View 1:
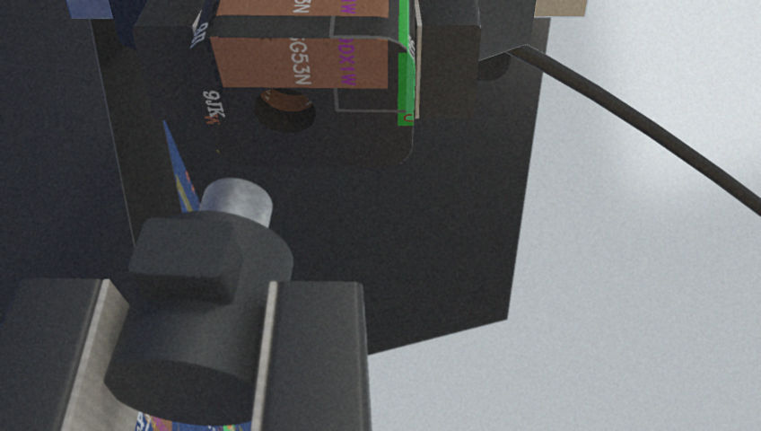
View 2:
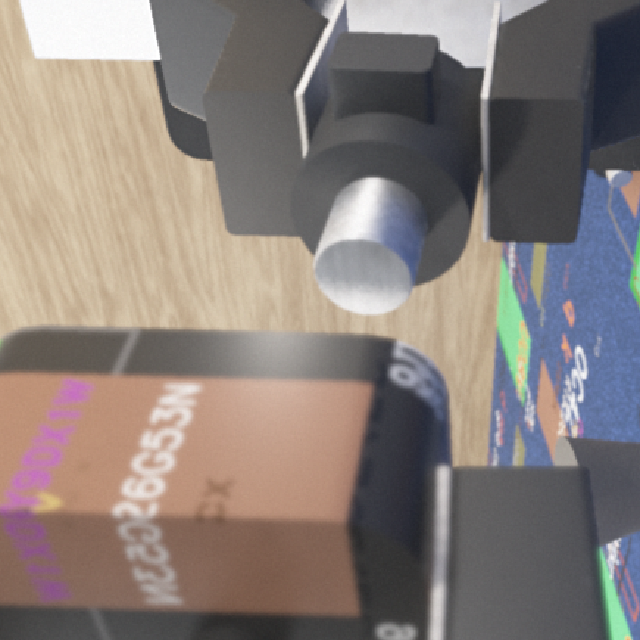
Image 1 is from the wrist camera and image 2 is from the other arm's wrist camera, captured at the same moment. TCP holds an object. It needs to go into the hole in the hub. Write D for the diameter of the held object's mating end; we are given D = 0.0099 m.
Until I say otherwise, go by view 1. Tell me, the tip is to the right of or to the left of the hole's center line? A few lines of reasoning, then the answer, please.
Tip at (239, 199), hole at (284, 111)
Gap along the axis ≈ 21.9 mm
Pushed straight in, it lands at (259, 94)
Its miss has a component of 28.0 px to the left
Scale that way ≈ 6.12 px/mm
Offset = 28.0 / 6.12 = 4.6 mm
Final answer: Left

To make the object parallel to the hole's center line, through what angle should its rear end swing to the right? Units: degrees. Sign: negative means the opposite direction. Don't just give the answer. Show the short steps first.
Tip at (239, 199)
20 mm back along its center line: (206, 320)
If it were straight, that would be at (215, 323)
The difference has a component of 8.6 px to the left
At about 8.14 px/mm, that's 8.6 / 8.14 = 1.1 mm
Its rear end leans asin(1.1 / 20) = 3° that way, so its tip points to the right
Final answer: 3

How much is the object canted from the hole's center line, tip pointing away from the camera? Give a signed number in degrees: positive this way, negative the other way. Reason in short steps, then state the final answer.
If it were straight, the object would be seen about 53° from end-on
It's seen about 52° from end-on
Its rear end leans 53 - 52 = 1° nearer to the camera, so its tip points further from the camera
Final answer: 1

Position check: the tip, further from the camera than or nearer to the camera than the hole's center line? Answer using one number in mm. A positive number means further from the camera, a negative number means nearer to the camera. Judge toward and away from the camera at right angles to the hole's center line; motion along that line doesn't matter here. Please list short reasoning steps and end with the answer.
View 1: tip at (239, 199), hole at (284, 111)
View 2: tip at (363, 277), hole at (285, 470)
Let g be the gap along the axis, d the offset away from view 1's camera, and s the offset to the right in view 1
s ≈ -4.6 mm
In view 1 it looks 13.6 mm out along the axis: 0.71 g + 0.7 d + 0.02 s = 13.6
In view 2 it looks 19.6 mm out along the axis: 0.76 g - 0.55 d - 0.35 s = 19.6
Solving: g = 21.8 mm, d = -2.6 mm
Final answer: -2.6
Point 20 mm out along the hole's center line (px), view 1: (270, 205)
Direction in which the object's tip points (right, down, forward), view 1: [0.06, -0.78, 0.62]
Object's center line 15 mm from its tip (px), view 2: (389, 188)
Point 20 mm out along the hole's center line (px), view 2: (325, 318)
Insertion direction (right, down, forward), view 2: [-0.03, 0.66, -0.75]
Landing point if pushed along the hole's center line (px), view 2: (324, 440)
